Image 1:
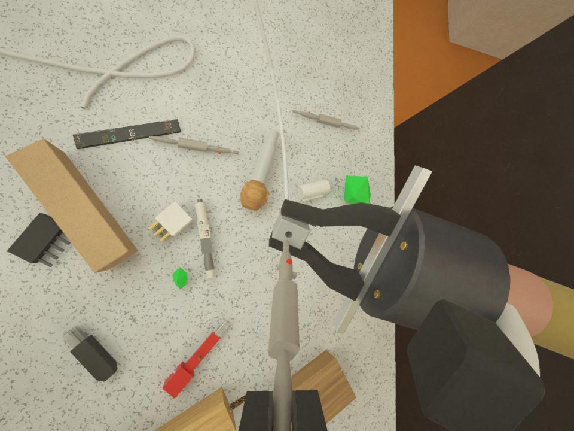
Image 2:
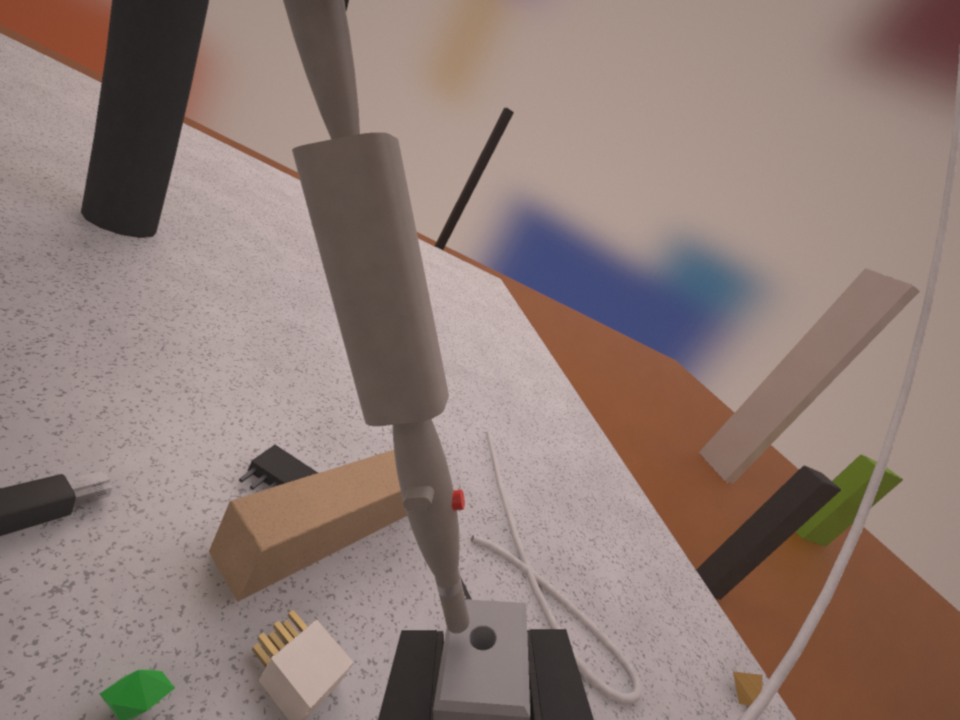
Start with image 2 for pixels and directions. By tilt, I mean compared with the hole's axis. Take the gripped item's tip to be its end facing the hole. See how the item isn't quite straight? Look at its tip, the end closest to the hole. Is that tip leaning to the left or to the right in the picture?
Right
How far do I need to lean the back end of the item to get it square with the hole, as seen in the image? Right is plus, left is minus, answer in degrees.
9°
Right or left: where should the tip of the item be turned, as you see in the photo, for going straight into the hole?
left
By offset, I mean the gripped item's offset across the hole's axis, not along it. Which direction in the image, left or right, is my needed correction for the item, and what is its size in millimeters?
Right, 4 mm
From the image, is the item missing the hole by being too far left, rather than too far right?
Yes
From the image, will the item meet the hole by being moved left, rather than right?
No
